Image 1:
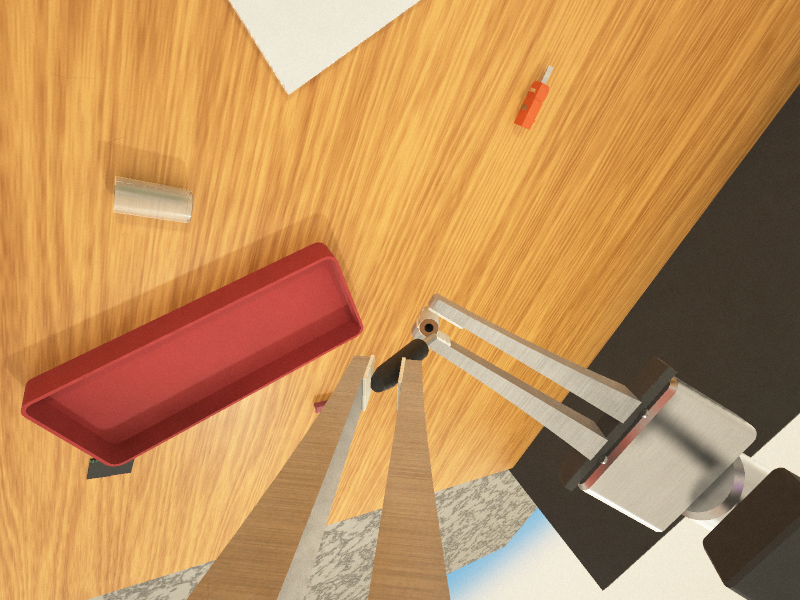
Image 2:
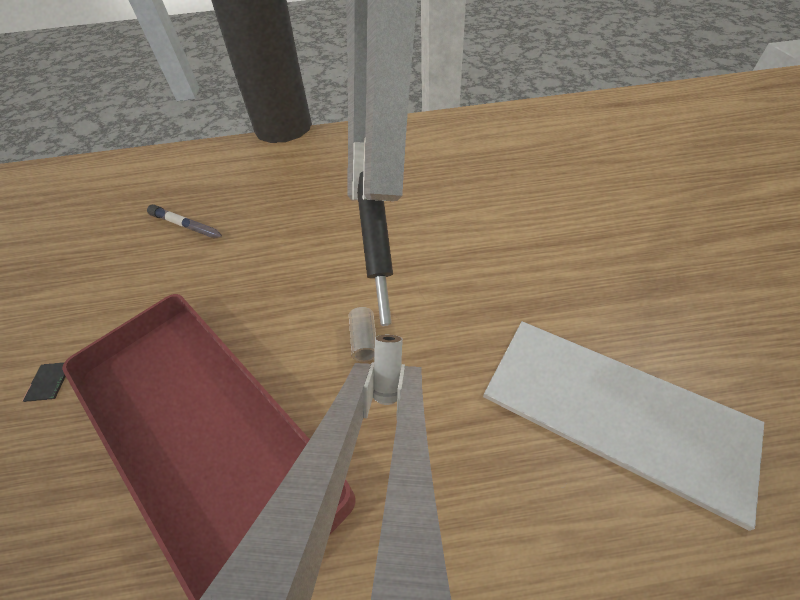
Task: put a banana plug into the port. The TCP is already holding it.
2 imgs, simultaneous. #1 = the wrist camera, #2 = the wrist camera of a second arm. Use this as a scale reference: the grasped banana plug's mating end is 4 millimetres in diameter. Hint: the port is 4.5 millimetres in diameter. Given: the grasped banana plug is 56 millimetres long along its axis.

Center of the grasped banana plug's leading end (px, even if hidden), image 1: (433, 336)
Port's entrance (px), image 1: (429, 327)
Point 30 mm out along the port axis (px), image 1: (428, 350)
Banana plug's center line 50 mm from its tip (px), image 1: (384, 377)
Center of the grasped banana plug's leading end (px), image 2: (386, 325)
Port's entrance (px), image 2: (388, 338)
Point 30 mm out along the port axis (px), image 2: (392, 255)
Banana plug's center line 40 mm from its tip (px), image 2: (372, 216)
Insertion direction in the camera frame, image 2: [-0.05, 0.98, 0.20]
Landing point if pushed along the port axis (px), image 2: (385, 341)
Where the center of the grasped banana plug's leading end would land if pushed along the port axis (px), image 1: (433, 332)
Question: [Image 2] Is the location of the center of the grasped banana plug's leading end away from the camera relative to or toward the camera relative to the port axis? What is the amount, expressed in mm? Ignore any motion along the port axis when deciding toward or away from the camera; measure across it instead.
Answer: Toward, 3.1 mm
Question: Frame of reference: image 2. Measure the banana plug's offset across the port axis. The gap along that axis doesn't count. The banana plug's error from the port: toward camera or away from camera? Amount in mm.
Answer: Toward camera, 3.1 mm.
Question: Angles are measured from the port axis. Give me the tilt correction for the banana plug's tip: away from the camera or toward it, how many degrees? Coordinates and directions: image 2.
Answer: Away from the camera, 19.5°
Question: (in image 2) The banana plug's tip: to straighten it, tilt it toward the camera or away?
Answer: Away, by 19.5°.
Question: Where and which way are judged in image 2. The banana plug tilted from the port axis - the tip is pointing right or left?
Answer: Right
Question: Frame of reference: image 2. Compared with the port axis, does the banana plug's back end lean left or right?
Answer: Left
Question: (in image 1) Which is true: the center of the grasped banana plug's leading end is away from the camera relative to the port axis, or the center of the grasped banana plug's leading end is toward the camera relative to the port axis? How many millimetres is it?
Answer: Away, 2.4 mm
